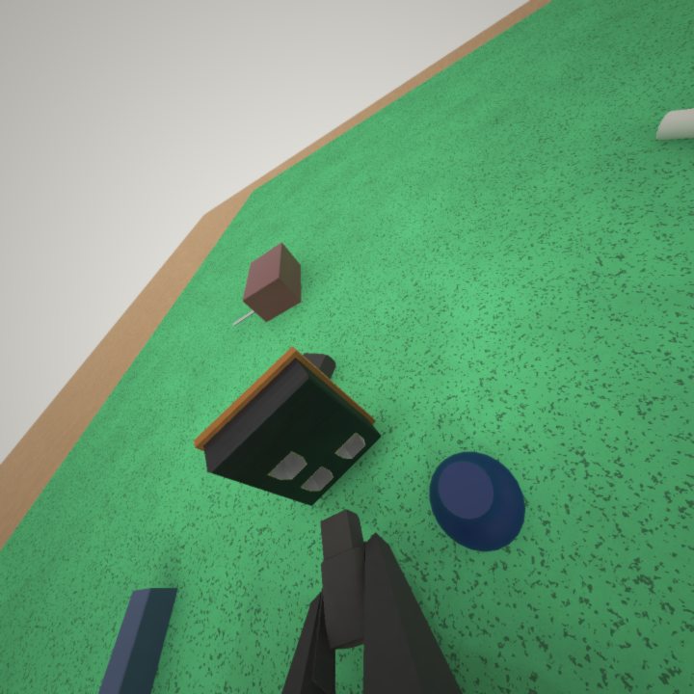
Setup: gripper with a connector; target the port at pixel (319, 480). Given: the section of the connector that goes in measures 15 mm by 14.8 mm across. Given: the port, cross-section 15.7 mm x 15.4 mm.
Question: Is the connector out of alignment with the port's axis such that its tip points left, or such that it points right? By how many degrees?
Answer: Right, 20°

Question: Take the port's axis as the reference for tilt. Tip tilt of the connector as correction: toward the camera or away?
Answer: As correction, the tip should be tilted 3° away from the camera.

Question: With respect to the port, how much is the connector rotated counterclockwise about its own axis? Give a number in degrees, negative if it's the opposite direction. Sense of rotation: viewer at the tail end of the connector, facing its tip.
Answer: +2

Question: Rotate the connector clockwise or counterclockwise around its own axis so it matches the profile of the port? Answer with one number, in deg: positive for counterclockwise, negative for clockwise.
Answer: -2

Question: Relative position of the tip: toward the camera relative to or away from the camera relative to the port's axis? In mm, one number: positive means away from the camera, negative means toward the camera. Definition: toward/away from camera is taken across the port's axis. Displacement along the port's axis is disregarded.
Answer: -10

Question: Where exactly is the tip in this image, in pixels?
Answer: (342, 518)

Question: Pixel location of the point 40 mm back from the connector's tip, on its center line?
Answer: (358, 634)

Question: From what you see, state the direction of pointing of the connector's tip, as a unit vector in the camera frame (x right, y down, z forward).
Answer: [-0.18, -0.61, 0.77]

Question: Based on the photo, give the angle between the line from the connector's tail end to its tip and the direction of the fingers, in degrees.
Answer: 39°

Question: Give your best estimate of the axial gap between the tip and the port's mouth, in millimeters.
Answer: 30 mm

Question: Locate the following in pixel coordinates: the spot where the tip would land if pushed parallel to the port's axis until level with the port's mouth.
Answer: (316, 469)

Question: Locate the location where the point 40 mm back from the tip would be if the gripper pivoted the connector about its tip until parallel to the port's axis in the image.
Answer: (392, 615)
